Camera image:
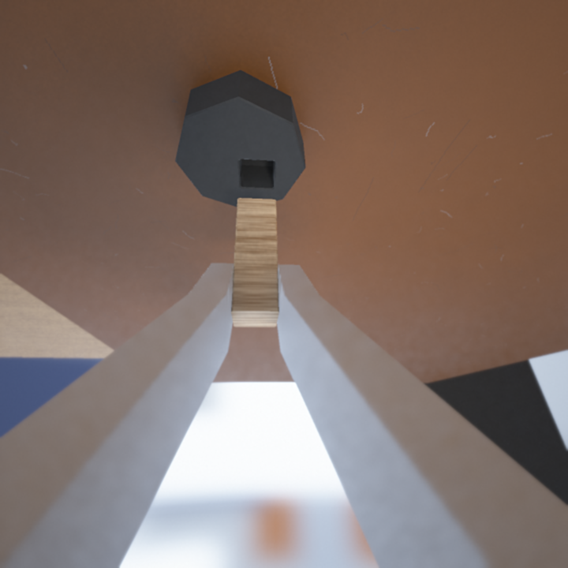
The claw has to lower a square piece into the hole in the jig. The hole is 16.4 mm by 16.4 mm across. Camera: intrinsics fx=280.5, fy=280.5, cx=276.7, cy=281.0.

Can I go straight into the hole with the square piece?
Yes. It's lined up and straight, so slide it straight in.
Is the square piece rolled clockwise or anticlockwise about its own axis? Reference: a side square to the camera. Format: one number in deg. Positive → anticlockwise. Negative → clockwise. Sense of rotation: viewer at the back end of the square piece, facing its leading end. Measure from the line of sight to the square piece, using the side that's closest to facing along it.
0
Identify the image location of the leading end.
(256, 212)
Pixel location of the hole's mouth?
(257, 175)
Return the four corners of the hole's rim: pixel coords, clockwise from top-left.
(239, 159), (275, 161), (273, 189), (240, 187)
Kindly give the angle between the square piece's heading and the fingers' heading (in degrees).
41
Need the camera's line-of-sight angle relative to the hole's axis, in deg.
42
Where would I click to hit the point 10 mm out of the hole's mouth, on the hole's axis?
(256, 191)
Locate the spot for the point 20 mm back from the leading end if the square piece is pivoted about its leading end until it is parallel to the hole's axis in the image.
(255, 250)
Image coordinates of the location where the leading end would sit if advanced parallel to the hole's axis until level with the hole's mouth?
(257, 175)
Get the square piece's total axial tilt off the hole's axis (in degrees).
0
